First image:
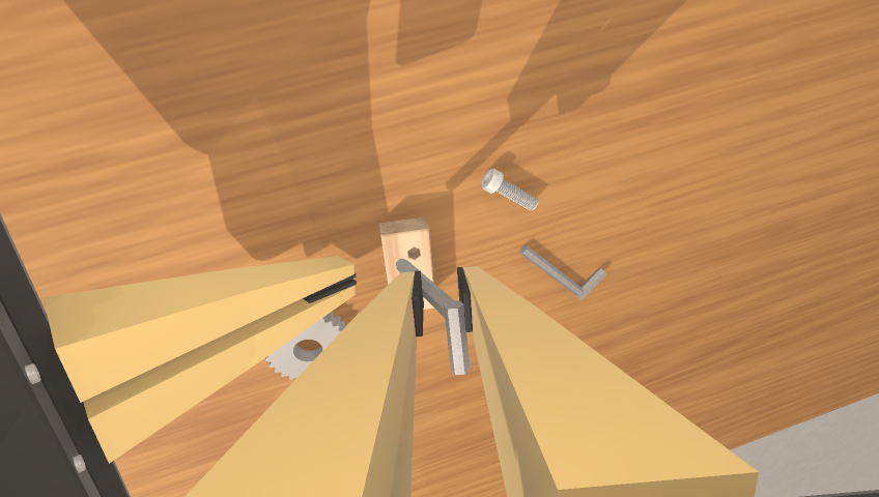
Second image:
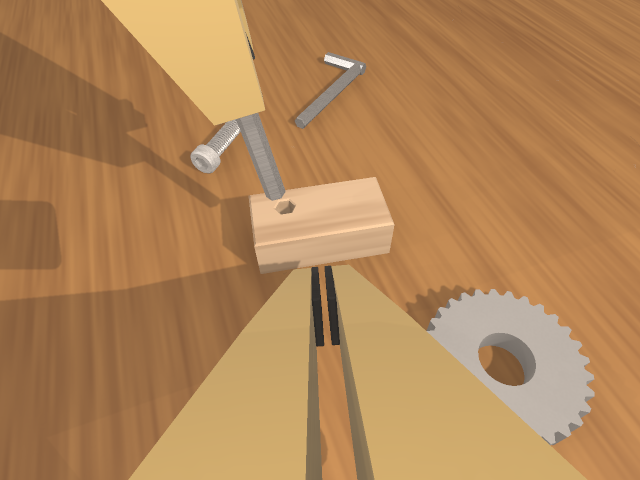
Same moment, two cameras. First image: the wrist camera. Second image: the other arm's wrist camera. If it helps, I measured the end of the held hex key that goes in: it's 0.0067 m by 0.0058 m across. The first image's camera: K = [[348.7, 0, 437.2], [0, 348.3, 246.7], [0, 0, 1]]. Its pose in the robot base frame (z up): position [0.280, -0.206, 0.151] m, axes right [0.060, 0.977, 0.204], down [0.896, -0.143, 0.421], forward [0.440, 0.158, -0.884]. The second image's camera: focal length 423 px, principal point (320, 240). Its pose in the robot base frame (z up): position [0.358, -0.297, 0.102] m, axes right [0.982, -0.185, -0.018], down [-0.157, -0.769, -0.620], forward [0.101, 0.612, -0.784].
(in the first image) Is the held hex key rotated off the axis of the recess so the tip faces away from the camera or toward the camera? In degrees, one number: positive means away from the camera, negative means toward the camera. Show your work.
Tip at (401, 264)
50 mm back along its center line: (441, 301)
If it were straight, that would be at (417, 329)
The difference has a component of 16.3 px toward the camera
At about 2.26 px/mm, that's 16.3 / 2.26 = 7.2 mm
Its rear end leans asin(7.2 / 50) = 8° that way, so its tip points away from the camera
Answer: 8
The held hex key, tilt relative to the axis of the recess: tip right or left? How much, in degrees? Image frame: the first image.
left, 13°
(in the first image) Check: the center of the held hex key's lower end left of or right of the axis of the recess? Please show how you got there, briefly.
Tip at (401, 264), recess at (414, 253)
Gap along the axis ≈ 14.7 mm
Pushed straight in, it lands at (398, 251)
Its miss has a component of 14.8 px left
Scale that way ≈ 1.91 px/mm
Offset = 14.8 / 1.91 = 7.7 mm
Answer: left
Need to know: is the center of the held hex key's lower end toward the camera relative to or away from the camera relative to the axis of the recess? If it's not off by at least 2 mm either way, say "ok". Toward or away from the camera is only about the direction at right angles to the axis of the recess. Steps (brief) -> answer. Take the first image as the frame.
The first image: tip at (401, 264), recess at (414, 253)
The second image: tip at (276, 195), recess at (285, 206)
Let g be the gap along the axis, d the offset away from the first image's camera, and s the offset to the right in the first image
s ≈ -7.7 mm
In the first image it looks 2.9 mm out along the axis: 0.46 g + 0.89 d + 0.04 s = 2.9
In the second image it looks 4.0 mm out along the axis: 0.68 g + 0.14 d + 0.71 s = 4.0
Solving: g = 14.7 mm, d = -4.0 mm
Answer: toward
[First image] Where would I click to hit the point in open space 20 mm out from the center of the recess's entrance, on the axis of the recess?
(420, 272)
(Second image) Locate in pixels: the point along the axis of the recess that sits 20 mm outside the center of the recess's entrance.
(280, 165)
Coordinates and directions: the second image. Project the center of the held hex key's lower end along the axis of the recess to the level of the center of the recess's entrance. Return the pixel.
(280, 224)
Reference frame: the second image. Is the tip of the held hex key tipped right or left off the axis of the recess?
right
